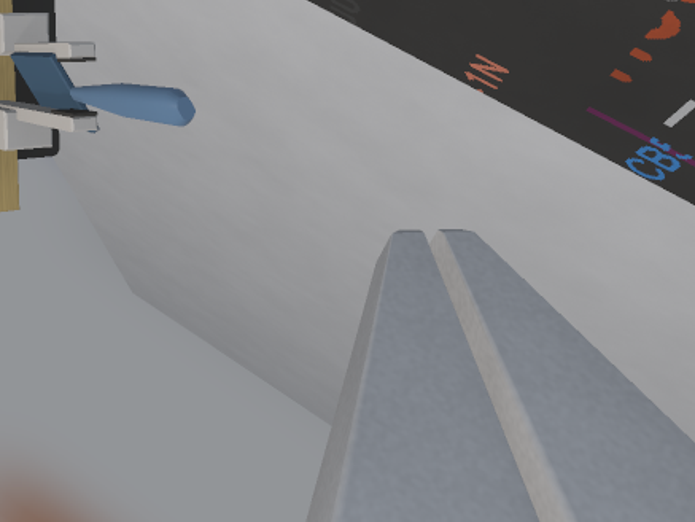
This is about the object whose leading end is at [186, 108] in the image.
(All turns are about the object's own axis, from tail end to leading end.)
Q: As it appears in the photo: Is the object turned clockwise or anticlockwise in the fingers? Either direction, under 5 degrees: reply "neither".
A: anticlockwise

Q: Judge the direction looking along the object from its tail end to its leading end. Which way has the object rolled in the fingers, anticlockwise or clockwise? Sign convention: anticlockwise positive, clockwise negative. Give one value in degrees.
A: -30

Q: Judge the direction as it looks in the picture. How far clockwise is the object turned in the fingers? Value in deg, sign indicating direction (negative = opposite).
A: -30
